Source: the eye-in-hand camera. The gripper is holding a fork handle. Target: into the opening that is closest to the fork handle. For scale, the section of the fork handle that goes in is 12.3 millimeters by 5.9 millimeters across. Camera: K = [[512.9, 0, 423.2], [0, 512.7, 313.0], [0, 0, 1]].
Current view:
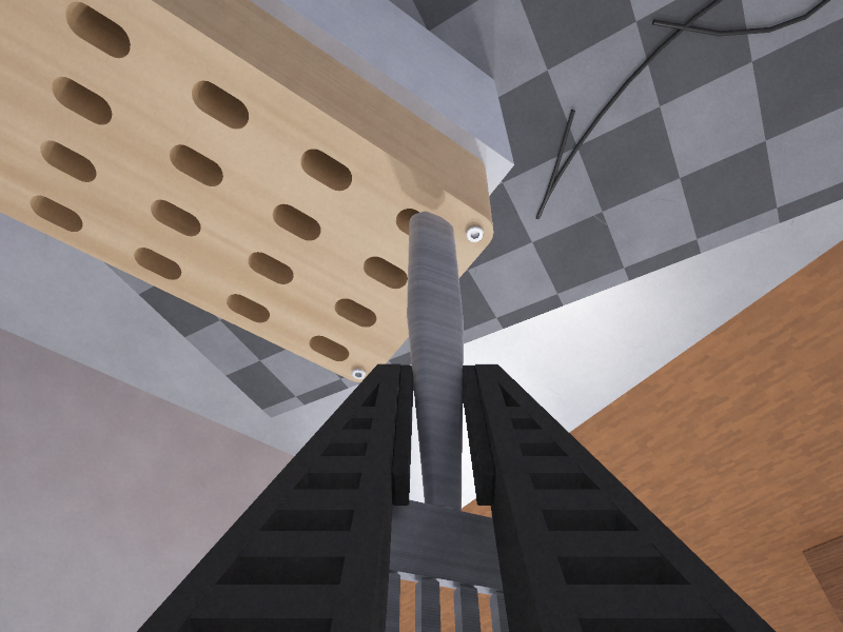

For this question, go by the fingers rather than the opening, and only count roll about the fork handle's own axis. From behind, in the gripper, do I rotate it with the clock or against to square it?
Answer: against
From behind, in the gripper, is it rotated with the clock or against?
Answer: with
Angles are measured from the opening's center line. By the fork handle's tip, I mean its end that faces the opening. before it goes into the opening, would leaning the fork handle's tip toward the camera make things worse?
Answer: yes
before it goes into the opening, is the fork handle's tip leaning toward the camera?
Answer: yes
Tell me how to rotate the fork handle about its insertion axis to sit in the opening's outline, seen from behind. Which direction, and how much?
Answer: Clockwise, 10 degrees
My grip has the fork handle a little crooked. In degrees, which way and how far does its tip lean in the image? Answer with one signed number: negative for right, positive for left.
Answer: 4°
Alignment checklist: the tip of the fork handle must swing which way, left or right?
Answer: right
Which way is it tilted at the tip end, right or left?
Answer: left
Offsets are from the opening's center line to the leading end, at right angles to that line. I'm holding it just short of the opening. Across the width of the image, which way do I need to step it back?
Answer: To the left.
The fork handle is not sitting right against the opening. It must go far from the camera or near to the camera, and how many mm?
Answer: Far from the camera, by 5 mm.
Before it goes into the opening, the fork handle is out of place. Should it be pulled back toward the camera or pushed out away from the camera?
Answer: Pushed out
